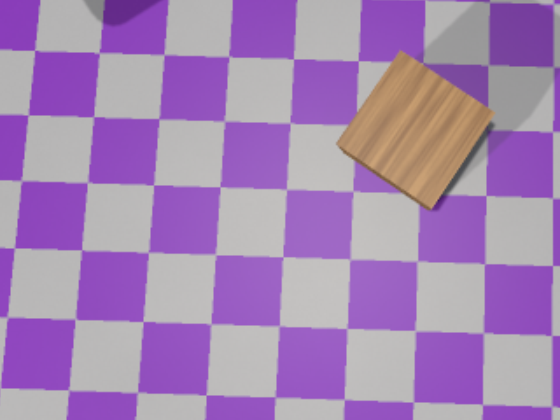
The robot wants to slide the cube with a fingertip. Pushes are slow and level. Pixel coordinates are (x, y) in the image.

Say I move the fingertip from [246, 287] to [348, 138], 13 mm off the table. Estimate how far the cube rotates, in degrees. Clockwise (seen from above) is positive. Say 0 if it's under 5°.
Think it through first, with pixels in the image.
In the image, it goes mostly up.
The center of mass is at [415, 134].
The push's line passes left of the center of mass.
Pushing up, left of the center of mass, turns it clockwise.
Answer: 24
